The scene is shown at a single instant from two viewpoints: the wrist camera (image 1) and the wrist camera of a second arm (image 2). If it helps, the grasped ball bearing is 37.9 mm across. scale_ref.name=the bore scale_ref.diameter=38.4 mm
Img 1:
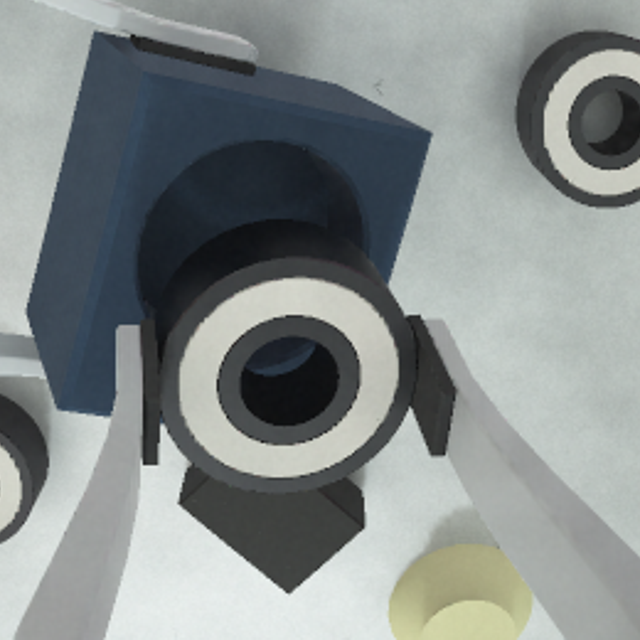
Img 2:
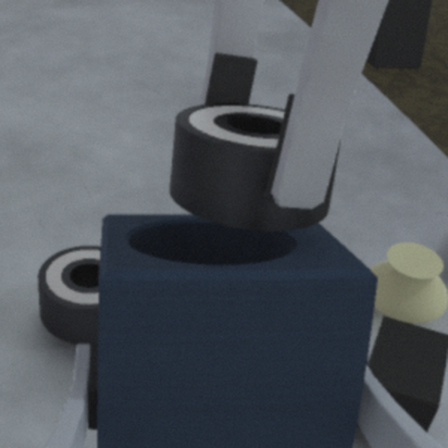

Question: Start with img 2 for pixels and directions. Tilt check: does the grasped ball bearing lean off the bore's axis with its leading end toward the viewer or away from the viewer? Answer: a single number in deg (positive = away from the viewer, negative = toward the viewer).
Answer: +10
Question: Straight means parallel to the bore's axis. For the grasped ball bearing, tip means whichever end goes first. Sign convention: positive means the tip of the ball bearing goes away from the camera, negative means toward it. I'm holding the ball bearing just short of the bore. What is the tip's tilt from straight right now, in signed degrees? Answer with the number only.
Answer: 10
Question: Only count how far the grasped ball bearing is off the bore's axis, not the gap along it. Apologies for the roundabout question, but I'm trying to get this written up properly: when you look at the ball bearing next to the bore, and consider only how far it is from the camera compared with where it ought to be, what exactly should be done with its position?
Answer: Move it closer to the camera
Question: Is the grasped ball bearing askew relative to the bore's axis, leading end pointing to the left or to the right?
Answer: left
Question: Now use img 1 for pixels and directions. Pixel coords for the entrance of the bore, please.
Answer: (255, 257)
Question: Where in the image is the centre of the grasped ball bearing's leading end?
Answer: (273, 333)
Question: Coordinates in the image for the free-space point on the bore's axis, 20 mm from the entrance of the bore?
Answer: (296, 301)
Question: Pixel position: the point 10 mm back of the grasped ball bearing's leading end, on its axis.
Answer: (282, 360)
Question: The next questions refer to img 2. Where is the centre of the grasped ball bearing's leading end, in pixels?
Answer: (249, 196)
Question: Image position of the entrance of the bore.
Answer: (211, 239)
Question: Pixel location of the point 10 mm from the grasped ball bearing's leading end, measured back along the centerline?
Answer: (254, 156)
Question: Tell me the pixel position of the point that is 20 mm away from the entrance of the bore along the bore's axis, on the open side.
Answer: (214, 153)
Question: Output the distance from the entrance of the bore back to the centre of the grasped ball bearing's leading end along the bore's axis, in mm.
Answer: 9.4
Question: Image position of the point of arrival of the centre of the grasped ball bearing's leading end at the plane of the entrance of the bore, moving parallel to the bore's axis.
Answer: (247, 235)
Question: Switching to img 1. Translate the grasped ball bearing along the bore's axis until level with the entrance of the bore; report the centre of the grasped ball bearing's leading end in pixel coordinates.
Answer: (255, 312)
